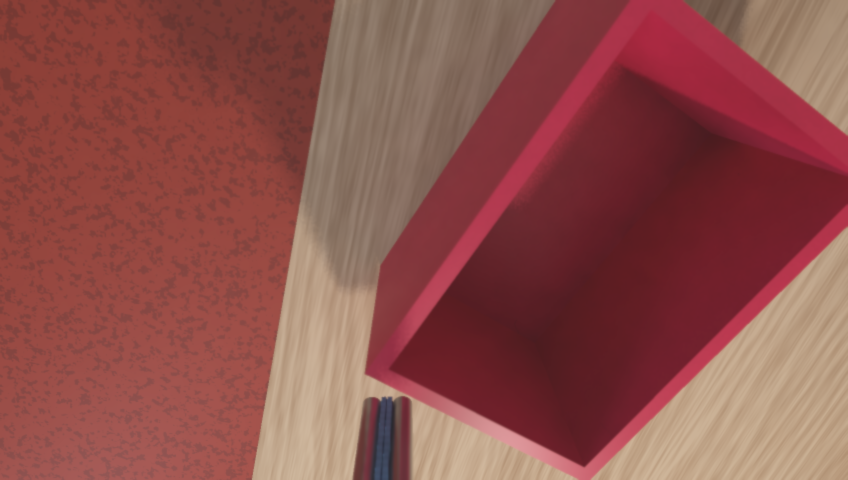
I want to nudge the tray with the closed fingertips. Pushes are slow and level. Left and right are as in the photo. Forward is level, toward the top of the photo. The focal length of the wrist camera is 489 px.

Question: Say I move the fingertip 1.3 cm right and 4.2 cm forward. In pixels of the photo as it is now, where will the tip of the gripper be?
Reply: (435, 296)

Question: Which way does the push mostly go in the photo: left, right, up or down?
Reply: up

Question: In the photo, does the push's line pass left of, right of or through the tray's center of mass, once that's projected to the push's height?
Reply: Left of it

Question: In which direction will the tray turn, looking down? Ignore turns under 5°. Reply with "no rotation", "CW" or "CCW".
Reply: CW

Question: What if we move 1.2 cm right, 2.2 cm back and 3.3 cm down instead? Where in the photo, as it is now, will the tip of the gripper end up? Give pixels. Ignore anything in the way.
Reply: (425, 405)

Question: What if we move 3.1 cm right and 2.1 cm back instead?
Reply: (490, 474)

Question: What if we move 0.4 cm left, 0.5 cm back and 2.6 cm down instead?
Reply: (379, 382)
